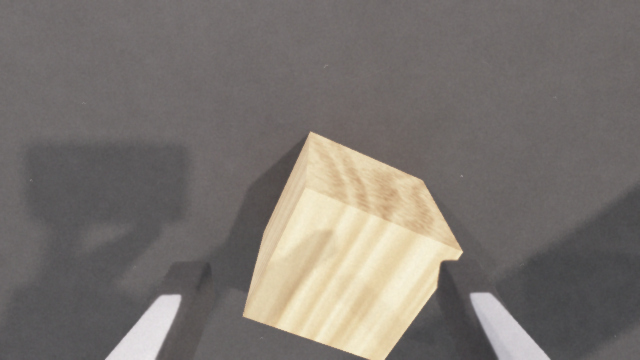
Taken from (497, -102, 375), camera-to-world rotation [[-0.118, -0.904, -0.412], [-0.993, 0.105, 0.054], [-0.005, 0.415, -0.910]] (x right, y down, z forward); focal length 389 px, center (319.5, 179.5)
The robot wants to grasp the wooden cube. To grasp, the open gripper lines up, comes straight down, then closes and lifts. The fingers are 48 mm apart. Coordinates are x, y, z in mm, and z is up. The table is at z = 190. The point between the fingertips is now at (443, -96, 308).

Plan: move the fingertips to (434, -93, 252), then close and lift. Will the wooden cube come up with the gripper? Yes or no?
No

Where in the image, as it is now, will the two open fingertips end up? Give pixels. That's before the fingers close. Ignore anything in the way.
(250, 200) and (385, 198)

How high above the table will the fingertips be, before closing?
62 mm

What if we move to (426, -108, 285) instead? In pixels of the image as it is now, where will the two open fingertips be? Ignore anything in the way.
(290, 273) and (459, 272)

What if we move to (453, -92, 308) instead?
(183, 244) and (416, 242)

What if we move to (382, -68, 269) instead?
(204, 348) and (332, 348)

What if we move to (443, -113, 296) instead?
(294, 242) and (494, 240)
